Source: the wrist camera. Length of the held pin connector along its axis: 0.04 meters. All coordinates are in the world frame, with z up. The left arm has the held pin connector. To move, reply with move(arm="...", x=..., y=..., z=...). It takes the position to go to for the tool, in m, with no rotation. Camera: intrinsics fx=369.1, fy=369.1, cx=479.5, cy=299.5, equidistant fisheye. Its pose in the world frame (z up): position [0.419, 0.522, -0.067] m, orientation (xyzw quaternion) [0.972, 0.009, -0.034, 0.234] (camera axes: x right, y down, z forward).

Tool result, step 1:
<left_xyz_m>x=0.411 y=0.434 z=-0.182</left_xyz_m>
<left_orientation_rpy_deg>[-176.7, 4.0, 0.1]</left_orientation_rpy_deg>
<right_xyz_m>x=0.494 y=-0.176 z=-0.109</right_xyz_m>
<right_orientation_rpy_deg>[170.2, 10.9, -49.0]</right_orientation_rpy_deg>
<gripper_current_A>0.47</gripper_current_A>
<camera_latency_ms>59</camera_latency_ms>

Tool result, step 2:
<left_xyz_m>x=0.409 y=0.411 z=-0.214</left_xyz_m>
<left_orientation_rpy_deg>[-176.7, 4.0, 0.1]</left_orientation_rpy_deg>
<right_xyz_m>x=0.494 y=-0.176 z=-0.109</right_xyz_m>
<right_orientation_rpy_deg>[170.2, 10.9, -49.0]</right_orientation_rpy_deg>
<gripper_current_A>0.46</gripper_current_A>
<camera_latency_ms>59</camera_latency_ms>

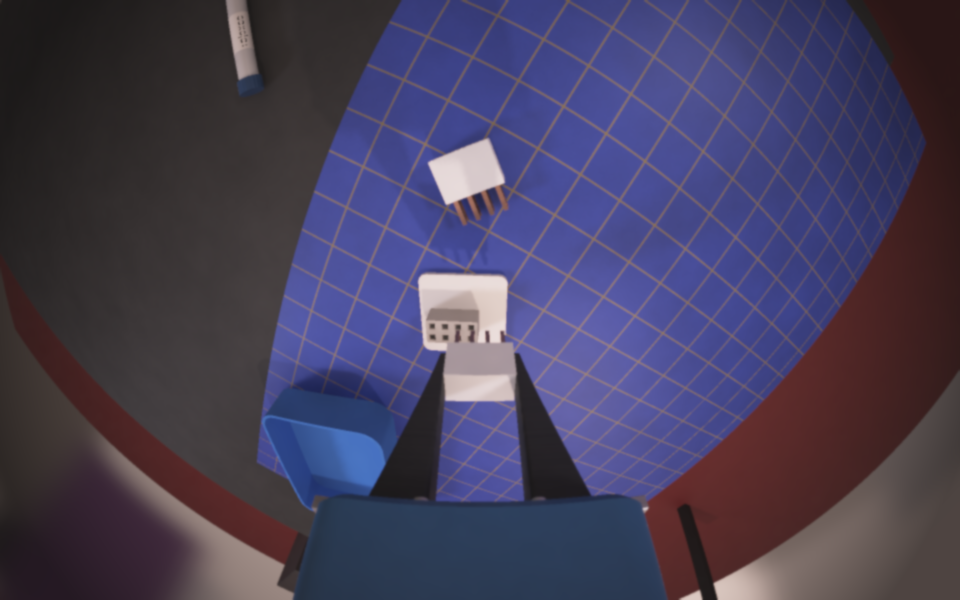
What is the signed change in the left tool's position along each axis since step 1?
x=-0.002 y=-0.023 z=-0.032
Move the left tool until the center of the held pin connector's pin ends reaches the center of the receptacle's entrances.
move(arm="left", x=0.390, y=0.401, z=-0.234)
